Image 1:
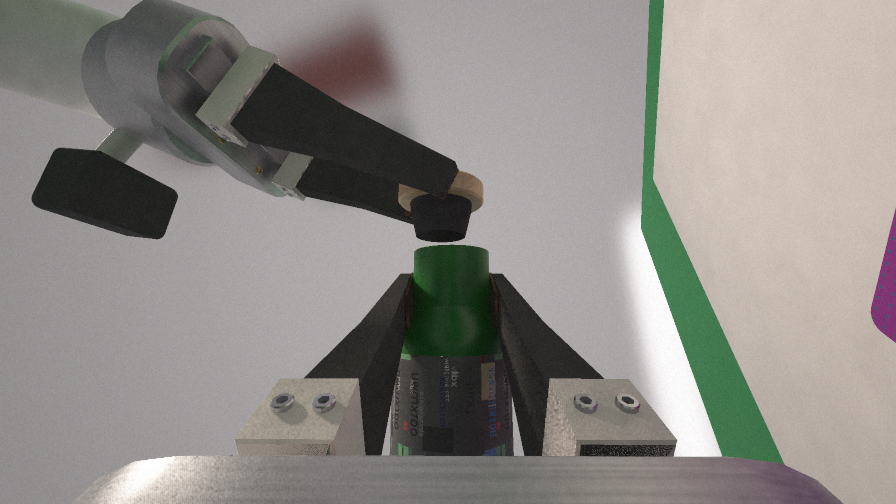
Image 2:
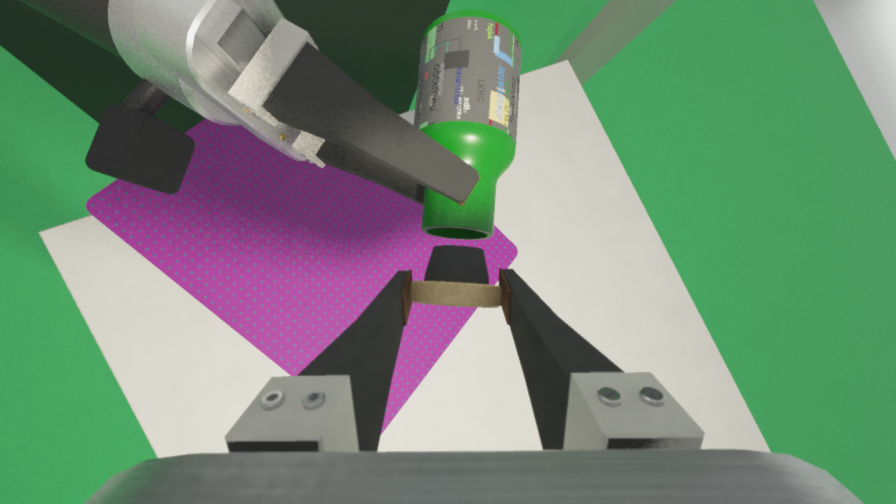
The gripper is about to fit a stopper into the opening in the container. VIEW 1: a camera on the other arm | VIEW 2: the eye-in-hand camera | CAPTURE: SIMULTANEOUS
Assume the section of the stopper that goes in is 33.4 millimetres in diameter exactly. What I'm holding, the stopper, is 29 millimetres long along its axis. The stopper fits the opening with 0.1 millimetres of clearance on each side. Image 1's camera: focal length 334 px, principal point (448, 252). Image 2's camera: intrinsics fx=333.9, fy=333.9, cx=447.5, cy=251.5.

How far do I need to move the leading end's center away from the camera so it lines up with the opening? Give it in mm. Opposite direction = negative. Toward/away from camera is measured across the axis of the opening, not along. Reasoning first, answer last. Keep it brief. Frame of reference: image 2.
Image 2: leading end at (458, 248), opening at (456, 233)
Image 1: leading end at (440, 236), opening at (451, 252)
Let g be the gap along the axis, d the offset away from image 2's camera, and s the offset to the right in image 2
s ≈ 1.4 mm
In image 2 it looks 7.8 mm out along the axis: 0.98 g + 0.18 d = 7.8
In image 1 it looks -5.8 mm across the axis (right is positive): 1.0 d + 0.03 s = -5.8
Solving: g = 9.0 mm, d = -5.8 mm
Final answer: +5.8
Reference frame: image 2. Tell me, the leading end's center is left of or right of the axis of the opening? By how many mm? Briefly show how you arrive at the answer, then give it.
Leading end at (458, 248), opening at (456, 233)
Gap along the axis ≈ 8.9 mm
Pushed straight in, it lands at (459, 232)
Its miss has a component of 2.5 px right
Scale that way ≈ 1.86 px/mm
Offset = 2.5 / 1.86 = 1.3 mm
Final answer: right, 1.3 mm
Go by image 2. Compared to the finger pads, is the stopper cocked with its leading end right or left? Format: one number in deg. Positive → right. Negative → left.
+4
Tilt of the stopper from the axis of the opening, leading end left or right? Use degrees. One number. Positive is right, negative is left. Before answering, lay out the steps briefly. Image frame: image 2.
Leading end at (458, 248)
20 mm back along its center line: (456, 286)
If it were straight, that would be at (455, 286)
The difference has a component of 0.7 px right
At about 1.93 px/mm, that's 0.7 / 1.93 = 0.4 mm
Its back end leans asin(0.4 / 20) = 1° that way, so its leading end points left
Final answer: -1
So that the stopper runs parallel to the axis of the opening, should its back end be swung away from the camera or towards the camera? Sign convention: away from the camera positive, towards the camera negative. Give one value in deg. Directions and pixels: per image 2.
0
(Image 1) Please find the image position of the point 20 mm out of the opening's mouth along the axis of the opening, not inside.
(451, 216)
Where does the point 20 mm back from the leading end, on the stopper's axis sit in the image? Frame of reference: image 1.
(441, 201)
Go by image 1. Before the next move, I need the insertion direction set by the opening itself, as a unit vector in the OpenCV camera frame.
[0.00, 0.98, -0.19]
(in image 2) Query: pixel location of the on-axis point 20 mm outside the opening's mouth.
(454, 270)
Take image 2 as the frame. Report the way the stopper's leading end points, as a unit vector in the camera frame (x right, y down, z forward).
[0.06, -0.99, 0.11]
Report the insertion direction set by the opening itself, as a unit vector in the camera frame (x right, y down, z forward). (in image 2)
[0.08, -0.99, 0.12]
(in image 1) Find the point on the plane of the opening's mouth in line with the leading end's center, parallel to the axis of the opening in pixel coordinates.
(440, 252)
